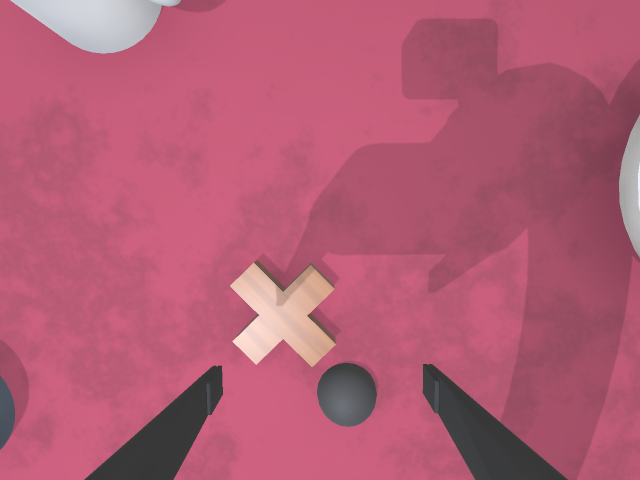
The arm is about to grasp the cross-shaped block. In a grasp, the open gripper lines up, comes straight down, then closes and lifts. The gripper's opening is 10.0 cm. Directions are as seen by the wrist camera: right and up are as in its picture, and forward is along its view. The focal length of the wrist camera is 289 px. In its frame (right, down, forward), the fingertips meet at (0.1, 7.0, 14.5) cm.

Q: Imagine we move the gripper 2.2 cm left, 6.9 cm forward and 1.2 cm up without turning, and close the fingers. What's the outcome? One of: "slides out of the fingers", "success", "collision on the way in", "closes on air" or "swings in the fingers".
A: success

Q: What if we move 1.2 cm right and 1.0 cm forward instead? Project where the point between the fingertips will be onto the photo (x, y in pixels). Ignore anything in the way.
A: (345, 369)

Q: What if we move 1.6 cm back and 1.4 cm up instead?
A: (322, 364)

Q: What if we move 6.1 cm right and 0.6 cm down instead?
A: (444, 390)
